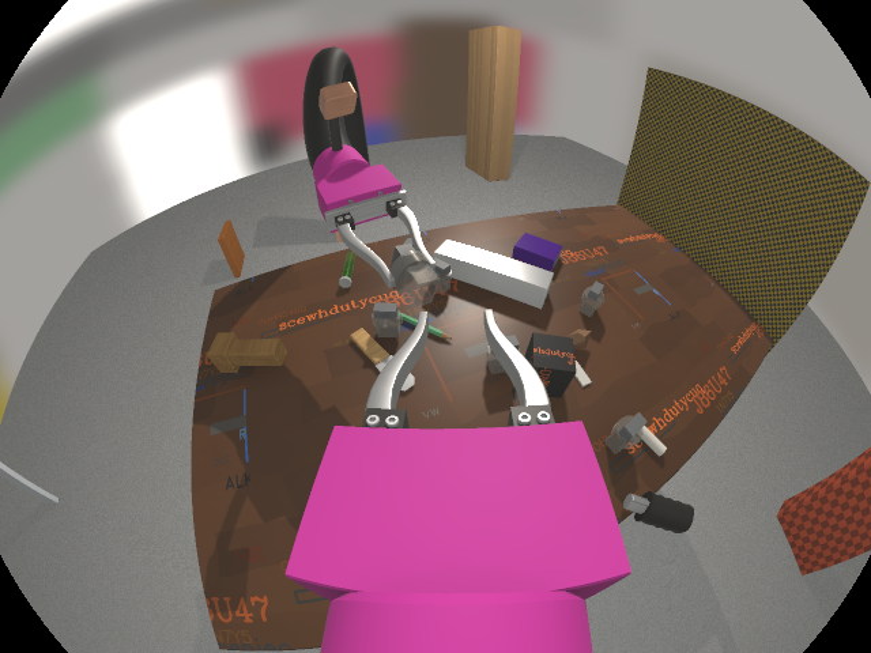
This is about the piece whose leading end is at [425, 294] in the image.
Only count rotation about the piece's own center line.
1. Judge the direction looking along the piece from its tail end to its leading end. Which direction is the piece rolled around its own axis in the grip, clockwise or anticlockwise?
anticlockwise
